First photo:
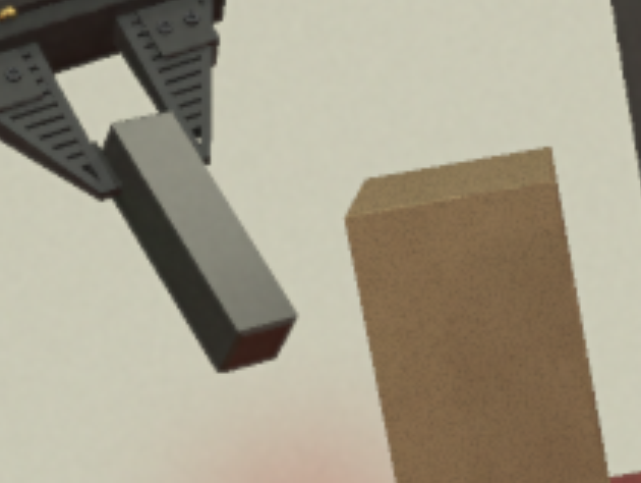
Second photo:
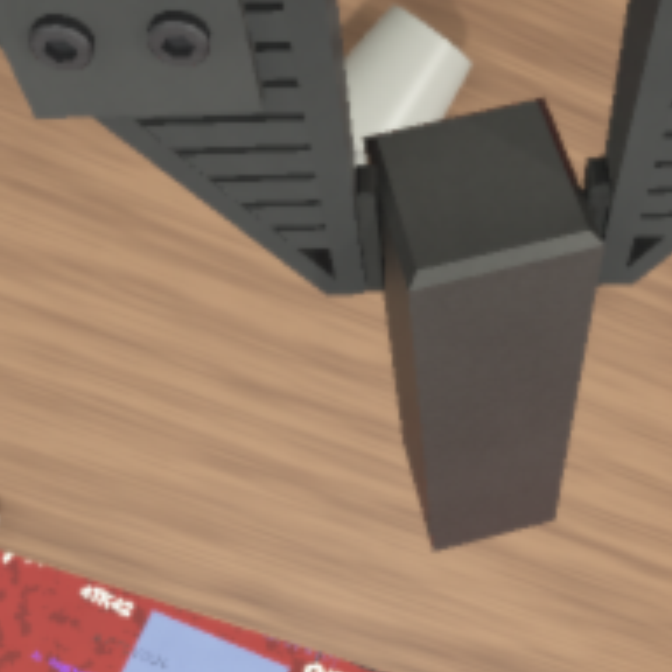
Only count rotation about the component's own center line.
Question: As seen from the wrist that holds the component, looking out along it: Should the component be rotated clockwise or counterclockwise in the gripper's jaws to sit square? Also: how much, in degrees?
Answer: Clockwise, 13°
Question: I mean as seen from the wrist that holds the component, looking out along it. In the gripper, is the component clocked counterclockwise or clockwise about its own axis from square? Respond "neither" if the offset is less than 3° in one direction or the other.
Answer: Counterclockwise
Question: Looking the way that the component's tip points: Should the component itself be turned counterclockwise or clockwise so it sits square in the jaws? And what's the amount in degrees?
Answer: Clockwise, 13°
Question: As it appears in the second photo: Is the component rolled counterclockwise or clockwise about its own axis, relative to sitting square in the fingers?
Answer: Counterclockwise
